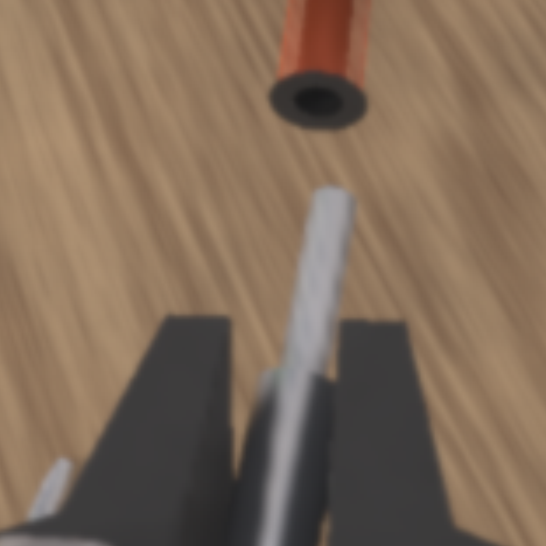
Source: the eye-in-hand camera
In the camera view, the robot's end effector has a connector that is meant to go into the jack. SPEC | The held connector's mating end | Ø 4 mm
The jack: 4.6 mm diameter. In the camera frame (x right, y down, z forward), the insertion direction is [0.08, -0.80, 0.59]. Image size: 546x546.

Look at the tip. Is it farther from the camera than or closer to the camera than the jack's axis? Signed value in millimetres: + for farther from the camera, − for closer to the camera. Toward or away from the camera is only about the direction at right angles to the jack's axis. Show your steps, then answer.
Tip at [335, 194], jack at [318, 101]
Gap along the axis ≈ 11.2 mm
Pushed straight in, it lands at [346, 89]
Its miss has a component of 15.4 px closer to the camera
Scale that way ≈ 6.69 px/mm
Offset = 15.4 / 6.69 = 2.3 mm
=> -2.3
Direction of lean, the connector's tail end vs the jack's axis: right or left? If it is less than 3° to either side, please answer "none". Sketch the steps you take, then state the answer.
Tip at [335, 194]
30 mm back along its center line: [274, 532]
If it were straight, that would be at [301, 533]
The difference has a component of 27.4 px left
At about 13.55 px/mm, that's 27.4 / 13.55 = 2.0 mm
Its tail end leans asin(2.0 / 30) = 4° that way, so its tip points right
=> Left
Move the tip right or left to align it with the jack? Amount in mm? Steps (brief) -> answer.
Tip at [335, 194], jack at [318, 101]
Gap along the axis ≈ 11.2 mm
Pushed straight in, it lands at [346, 89]
Its miss has a component of 26.3 px right
Scale that way ≈ 11.14 px/mm
Offset = 26.3 / 11.14 = 2.4 mm
=> Left, 2.4 mm
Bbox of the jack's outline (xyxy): [292, 86, 343, 116]
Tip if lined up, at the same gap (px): [306, 206]
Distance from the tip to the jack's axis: 3.3 mm
